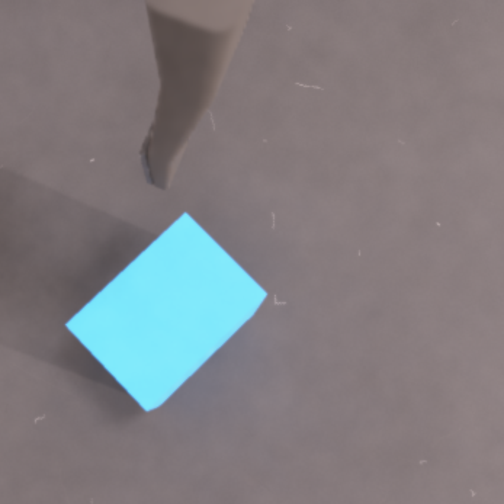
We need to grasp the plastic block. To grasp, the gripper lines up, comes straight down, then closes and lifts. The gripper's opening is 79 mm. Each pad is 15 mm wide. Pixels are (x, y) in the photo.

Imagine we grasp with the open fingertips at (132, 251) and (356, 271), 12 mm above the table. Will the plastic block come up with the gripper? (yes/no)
no
